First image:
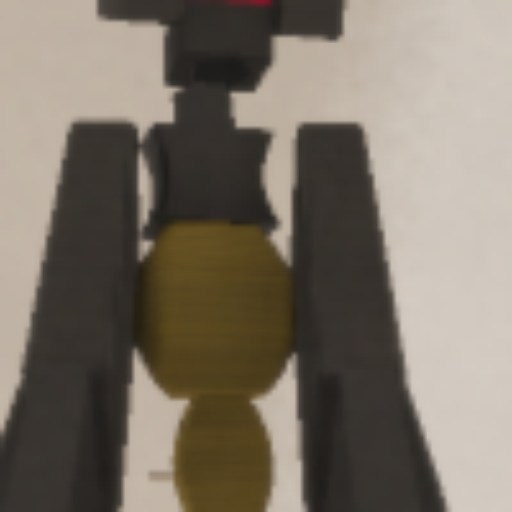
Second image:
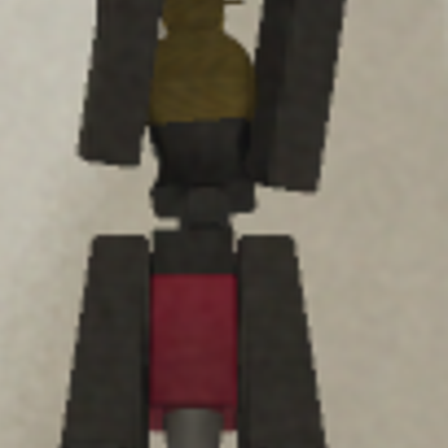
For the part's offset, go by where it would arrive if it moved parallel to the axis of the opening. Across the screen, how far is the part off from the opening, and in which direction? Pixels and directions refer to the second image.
1.6 mm to the right
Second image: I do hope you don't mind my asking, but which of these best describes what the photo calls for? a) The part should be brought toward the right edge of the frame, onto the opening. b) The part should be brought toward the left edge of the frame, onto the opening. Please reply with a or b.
b
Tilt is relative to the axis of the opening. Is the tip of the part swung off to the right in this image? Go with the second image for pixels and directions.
Yes.
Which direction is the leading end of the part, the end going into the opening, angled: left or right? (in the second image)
right
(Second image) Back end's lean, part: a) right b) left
b
